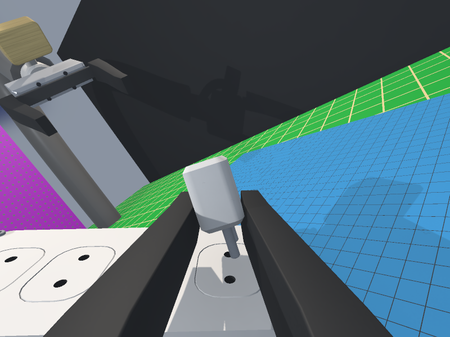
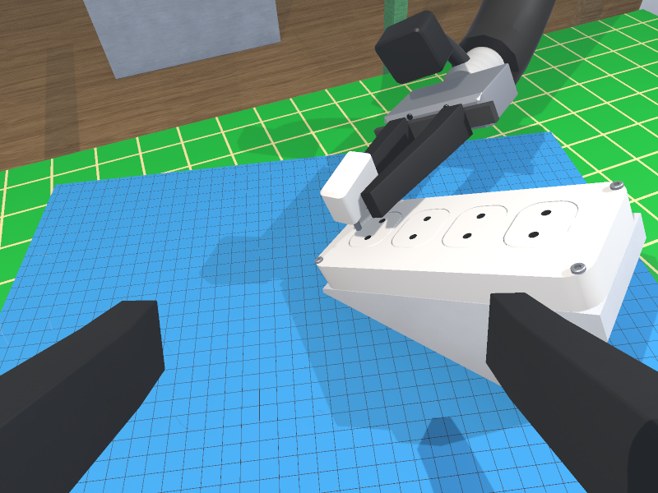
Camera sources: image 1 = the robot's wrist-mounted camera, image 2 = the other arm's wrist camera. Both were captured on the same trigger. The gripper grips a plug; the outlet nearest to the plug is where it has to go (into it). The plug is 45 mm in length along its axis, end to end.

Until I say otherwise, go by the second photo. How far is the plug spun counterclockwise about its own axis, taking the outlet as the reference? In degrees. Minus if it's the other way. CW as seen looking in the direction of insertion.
0
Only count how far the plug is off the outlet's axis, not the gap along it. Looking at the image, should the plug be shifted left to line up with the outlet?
No
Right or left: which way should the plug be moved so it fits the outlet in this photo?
right
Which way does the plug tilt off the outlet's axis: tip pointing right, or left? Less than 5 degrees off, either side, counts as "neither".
neither
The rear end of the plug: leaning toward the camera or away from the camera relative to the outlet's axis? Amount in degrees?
toward, 20 degrees
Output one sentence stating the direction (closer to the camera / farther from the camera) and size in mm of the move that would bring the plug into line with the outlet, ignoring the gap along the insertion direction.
Move it 1.9 mm closer to the camera.
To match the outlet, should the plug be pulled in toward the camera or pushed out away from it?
Pulled in
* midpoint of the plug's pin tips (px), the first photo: (235, 248)
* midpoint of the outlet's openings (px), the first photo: (229, 265)
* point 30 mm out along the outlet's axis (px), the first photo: (228, 209)
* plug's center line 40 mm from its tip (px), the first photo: (209, 170)
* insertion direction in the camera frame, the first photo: [0.02, 0.97, 0.25]
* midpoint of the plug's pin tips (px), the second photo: (365, 218)
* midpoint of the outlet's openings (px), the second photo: (375, 229)
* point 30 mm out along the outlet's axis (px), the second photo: (356, 193)
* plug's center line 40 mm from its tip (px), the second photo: (347, 177)
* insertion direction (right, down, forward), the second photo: [0.46, 0.78, 0.44]
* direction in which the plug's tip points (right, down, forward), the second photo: [0.34, 0.61, 0.72]
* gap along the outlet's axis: 9.5 mm
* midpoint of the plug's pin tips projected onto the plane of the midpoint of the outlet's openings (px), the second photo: (371, 229)
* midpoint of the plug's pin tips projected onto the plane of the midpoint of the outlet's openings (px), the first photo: (235, 265)
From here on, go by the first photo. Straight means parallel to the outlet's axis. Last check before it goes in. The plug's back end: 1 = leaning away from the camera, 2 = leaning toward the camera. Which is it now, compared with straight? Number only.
1
